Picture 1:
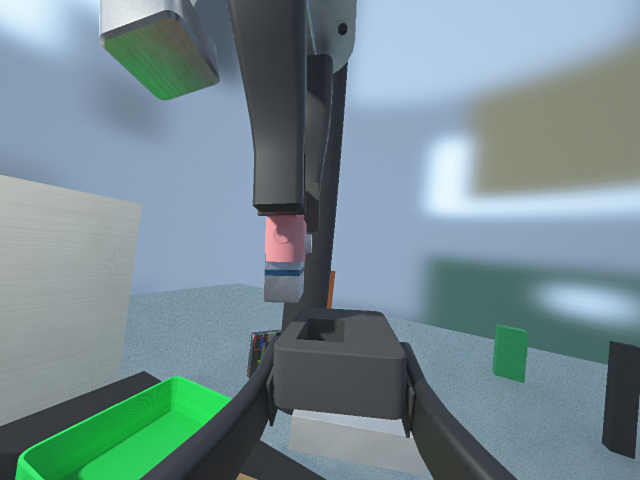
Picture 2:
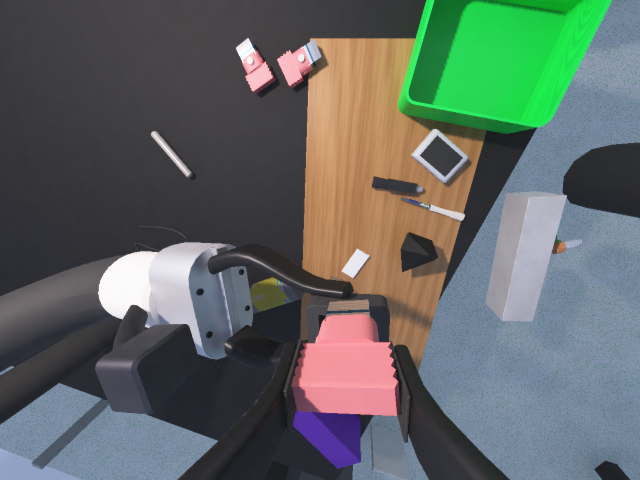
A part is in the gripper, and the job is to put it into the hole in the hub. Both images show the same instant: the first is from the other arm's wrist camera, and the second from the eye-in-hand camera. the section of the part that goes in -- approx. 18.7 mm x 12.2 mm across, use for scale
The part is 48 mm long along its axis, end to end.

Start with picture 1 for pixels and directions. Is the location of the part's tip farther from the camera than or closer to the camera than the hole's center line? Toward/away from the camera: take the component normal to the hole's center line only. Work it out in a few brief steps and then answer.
Picture 1: tip at (285, 297), hole at (323, 328)
Picture 2: tip at (350, 311), hole at (337, 327)
Let g be the gap along the axis, d the offset away from picture 1's camera, and s the offset to the right in picture 1
s ≈ -14.1 mm
In picture 1 it looks 11.1 mm out along the axis: 0.94 g + 0.33 d + 0.03 s = 11.1
In picture 2 it looks 4.7 mm across the axis (right is positive): 0.94 d + 0.34 s = 4.7
Solving: g = 8.7 mm, d = 10.1 mm
=> farther

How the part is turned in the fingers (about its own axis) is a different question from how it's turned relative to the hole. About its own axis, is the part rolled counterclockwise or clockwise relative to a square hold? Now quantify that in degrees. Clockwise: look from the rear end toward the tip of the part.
counterclockwise, 6°

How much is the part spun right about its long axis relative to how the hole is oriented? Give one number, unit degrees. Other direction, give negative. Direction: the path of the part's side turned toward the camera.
6

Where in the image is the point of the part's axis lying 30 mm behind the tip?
(287, 220)

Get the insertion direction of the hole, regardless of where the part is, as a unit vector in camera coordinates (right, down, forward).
[-0.03, 1.00, -0.02]

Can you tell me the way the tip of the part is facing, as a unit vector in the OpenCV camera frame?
[-0.03, 1.00, -0.02]

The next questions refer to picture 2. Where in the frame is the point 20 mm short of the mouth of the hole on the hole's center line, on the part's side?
(333, 354)

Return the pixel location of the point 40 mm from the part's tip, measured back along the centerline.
(344, 378)

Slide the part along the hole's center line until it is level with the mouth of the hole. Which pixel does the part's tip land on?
(351, 302)

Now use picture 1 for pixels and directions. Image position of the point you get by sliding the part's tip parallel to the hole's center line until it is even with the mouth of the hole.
(285, 319)
